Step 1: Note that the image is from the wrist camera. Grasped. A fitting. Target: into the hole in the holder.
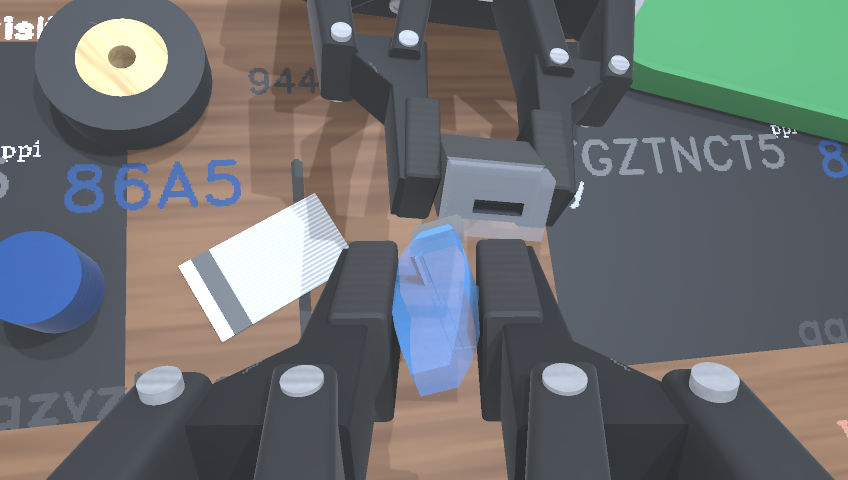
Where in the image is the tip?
(438, 223)

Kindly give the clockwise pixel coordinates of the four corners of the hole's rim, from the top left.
(474, 199), (524, 203), (521, 216), (472, 212)

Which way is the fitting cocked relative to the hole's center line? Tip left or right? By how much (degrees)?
right, 6°

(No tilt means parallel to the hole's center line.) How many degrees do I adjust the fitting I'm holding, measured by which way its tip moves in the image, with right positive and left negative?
-6°

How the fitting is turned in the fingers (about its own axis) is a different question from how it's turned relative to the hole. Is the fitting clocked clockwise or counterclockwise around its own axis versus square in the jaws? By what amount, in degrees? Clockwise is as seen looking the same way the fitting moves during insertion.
counterclockwise, 17°

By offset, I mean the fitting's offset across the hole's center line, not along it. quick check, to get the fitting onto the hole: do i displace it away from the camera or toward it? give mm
away from the camera, 5.0 mm

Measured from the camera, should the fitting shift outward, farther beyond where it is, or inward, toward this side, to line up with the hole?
Outward

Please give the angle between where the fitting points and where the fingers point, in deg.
0°

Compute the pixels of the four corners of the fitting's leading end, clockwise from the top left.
(418, 225), (455, 214), (458, 221), (420, 232)

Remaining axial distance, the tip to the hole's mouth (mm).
7.1 mm

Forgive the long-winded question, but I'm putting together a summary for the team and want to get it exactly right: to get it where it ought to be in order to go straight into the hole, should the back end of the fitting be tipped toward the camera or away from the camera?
Away

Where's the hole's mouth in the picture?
(498, 208)

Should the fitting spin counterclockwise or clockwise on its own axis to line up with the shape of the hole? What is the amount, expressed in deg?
clockwise, 26°

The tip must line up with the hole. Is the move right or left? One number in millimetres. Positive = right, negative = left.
11.6

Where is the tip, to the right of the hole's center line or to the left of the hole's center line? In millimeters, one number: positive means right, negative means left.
-11.6

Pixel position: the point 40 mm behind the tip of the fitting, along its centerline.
(435, 361)
